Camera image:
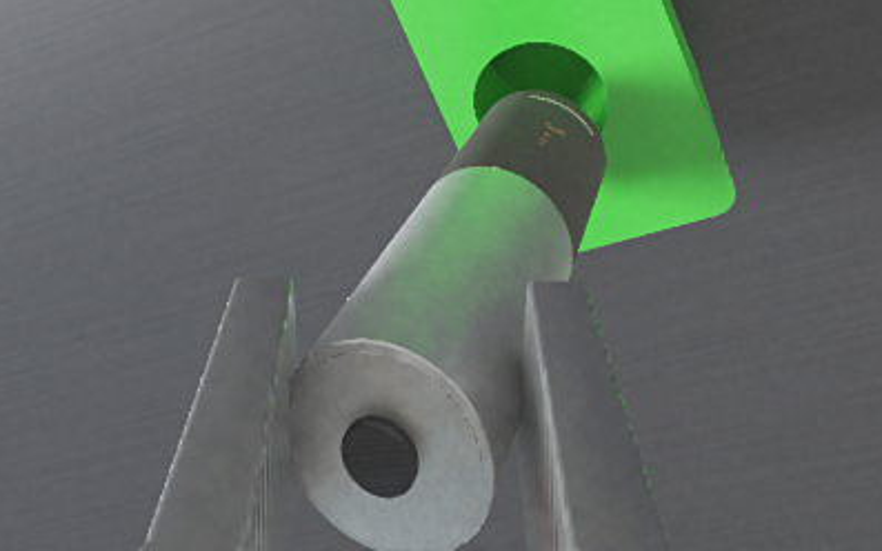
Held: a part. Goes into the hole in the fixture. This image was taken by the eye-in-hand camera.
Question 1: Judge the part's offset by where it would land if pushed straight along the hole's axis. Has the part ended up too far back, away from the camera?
Yes

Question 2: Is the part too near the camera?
No

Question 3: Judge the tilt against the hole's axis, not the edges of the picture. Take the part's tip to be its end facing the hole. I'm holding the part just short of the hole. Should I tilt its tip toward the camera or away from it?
Toward the camera.

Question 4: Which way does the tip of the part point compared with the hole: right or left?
Right
